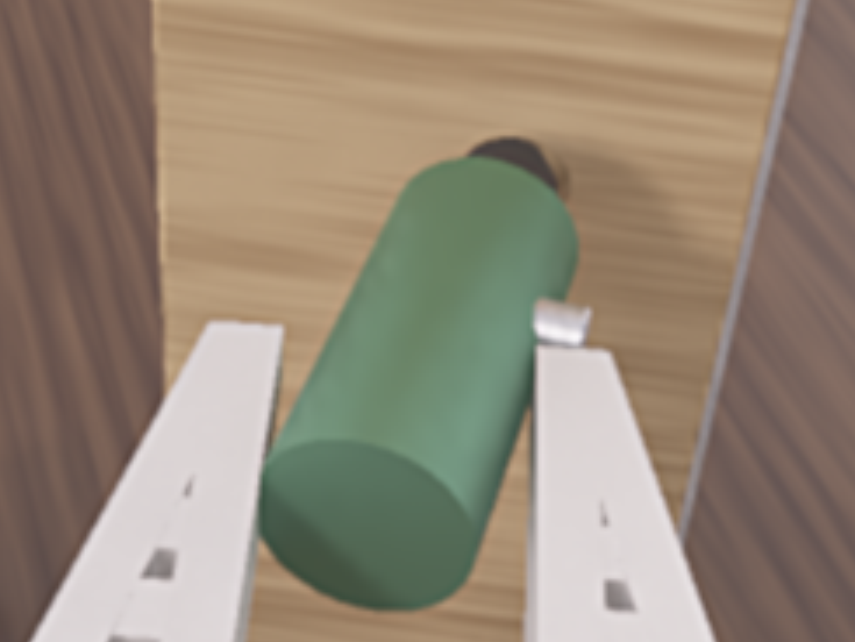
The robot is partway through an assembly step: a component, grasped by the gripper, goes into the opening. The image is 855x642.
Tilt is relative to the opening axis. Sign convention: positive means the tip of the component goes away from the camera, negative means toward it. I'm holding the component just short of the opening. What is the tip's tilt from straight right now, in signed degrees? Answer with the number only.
3.0
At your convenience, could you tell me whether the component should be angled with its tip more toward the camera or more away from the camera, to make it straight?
Toward
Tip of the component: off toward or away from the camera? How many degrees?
Away, 3.0°
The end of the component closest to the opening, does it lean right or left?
It leans right.
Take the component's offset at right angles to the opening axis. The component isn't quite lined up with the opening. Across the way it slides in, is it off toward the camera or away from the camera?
toward
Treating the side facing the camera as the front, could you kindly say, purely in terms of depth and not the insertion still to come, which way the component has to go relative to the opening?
Toward the back
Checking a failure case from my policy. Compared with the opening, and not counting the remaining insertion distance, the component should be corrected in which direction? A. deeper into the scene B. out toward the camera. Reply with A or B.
A
